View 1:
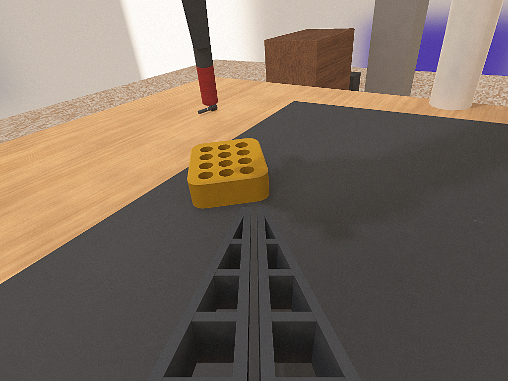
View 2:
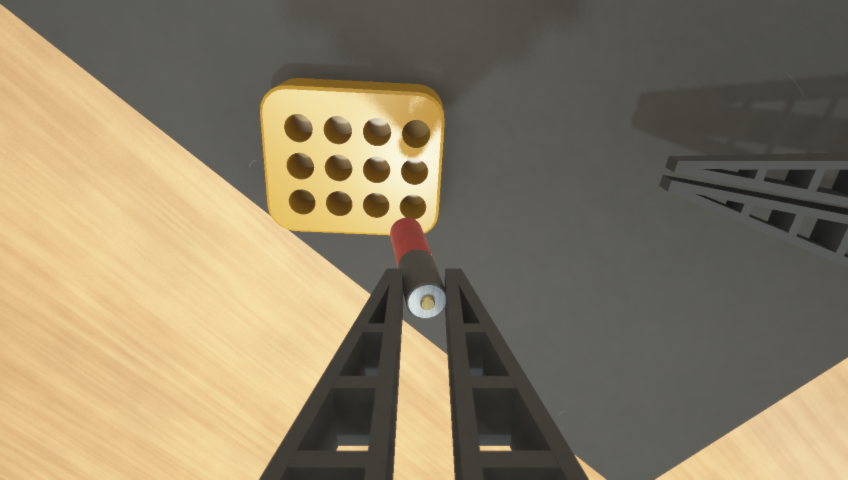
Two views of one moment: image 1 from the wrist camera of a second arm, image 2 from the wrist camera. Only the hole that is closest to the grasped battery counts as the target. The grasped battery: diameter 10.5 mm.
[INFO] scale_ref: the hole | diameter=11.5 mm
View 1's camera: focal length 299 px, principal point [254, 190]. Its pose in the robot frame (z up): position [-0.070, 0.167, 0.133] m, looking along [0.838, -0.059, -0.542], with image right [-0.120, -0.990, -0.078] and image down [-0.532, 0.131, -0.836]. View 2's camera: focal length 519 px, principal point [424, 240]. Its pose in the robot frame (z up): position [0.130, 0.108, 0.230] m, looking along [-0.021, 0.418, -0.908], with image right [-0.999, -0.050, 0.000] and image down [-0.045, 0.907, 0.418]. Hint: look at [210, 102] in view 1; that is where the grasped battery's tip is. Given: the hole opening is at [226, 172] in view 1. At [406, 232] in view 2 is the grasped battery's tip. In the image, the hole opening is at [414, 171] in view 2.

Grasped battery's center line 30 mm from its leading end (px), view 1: [203, 55]
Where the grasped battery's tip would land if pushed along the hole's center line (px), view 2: [410, 180]
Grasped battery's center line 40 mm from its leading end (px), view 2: [424, 293]
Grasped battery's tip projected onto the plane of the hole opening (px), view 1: [221, 172]
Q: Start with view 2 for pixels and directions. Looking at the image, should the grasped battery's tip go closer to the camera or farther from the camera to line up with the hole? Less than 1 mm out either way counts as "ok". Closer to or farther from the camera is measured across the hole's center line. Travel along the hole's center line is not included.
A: Closer
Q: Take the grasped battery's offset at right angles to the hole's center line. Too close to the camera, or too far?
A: Too far.
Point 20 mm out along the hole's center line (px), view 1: [222, 148]
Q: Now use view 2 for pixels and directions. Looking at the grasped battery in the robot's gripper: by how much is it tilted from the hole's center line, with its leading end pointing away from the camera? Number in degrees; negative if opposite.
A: 1
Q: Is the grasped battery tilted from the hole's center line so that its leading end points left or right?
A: Left
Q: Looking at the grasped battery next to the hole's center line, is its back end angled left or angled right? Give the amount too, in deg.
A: Right, 9°
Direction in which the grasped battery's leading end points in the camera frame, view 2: [-0.15, -0.41, 0.90]
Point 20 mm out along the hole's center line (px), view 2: [413, 187]
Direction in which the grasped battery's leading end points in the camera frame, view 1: [0.04, 0.75, 0.66]
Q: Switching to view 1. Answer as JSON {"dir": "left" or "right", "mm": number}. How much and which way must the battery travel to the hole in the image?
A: {"dir": "right", "mm": 3.7}
